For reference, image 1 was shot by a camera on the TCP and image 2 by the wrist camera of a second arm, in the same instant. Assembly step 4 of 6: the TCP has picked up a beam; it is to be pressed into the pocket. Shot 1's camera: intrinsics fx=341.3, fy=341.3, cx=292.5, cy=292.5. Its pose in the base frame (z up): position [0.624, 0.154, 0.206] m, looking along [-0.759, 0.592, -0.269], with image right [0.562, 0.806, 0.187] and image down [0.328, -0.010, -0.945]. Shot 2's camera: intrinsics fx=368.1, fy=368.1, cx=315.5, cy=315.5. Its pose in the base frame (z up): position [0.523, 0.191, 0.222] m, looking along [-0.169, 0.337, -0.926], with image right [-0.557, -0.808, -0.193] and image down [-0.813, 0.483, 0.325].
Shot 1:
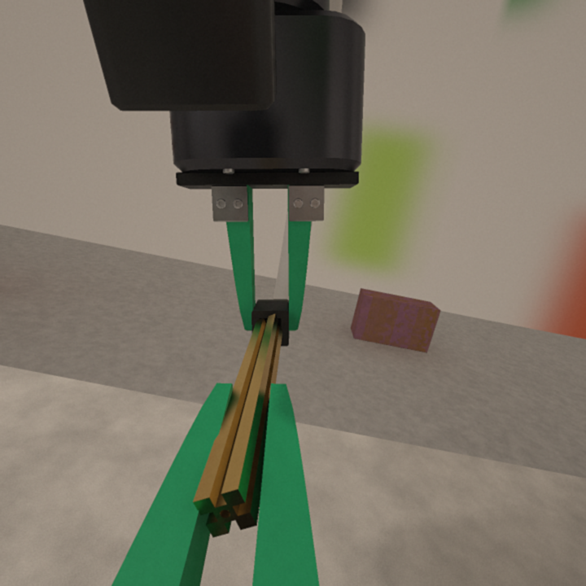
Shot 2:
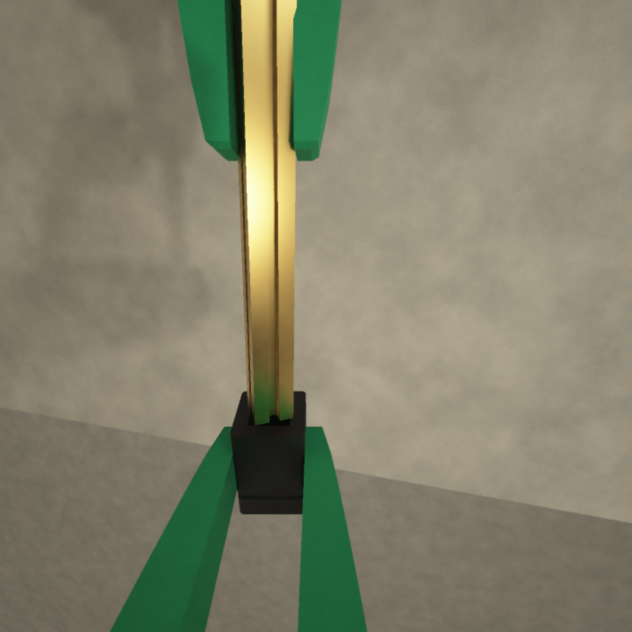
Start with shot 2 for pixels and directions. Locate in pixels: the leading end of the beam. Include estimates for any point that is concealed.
(269, 410)
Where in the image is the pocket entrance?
(270, 411)
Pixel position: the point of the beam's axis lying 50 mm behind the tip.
(266, 216)
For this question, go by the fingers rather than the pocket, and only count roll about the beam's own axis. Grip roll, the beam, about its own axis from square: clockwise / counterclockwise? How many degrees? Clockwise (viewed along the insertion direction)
Counterclockwise, 21°
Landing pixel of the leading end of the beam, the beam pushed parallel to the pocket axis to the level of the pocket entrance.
(270, 417)
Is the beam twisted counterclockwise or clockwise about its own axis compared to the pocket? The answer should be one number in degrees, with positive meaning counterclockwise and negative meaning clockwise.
20
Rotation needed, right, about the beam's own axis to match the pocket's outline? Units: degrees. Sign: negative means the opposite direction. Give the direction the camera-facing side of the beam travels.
-20
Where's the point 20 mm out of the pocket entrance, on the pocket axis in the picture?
(266, 348)
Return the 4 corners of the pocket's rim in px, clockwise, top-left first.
(253, 399), (292, 399), (289, 425), (247, 425)
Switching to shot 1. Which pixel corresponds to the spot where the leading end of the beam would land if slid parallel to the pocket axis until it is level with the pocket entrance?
(270, 324)
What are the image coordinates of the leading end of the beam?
(269, 325)
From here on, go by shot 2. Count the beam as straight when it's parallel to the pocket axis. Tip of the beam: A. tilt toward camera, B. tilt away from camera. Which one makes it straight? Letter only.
B
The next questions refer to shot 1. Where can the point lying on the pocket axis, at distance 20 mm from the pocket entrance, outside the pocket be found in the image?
(267, 341)
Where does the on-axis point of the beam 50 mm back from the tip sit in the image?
(257, 376)
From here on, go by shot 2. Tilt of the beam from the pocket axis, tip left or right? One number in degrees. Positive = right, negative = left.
-2
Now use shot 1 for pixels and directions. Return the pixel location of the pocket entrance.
(270, 328)
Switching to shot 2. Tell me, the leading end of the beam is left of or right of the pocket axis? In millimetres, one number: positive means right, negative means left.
-0.2
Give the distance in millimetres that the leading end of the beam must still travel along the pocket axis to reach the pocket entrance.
2.1 mm
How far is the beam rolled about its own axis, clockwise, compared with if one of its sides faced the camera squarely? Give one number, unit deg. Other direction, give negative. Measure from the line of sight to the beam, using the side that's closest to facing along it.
-13
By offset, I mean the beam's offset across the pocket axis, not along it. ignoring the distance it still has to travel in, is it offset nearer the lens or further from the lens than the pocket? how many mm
nearer the lens, 2.2 mm
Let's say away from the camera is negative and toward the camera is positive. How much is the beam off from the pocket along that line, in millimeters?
+2.2 mm
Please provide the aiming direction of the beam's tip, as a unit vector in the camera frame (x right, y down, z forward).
[-0.03, 0.94, 0.33]
